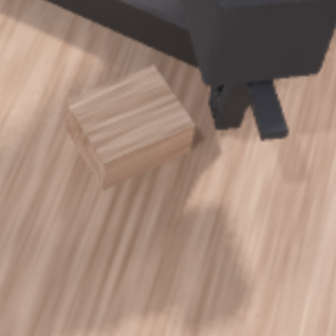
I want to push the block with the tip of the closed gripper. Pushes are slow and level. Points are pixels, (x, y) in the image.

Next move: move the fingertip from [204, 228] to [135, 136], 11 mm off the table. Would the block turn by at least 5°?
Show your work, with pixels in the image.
In the image, it goes mostly up.
The center of mass is at [128, 126].
The push's line passes through the center of mass.
Pushing up, through the center of mass, slides it with almost no turn.
Answer: No.
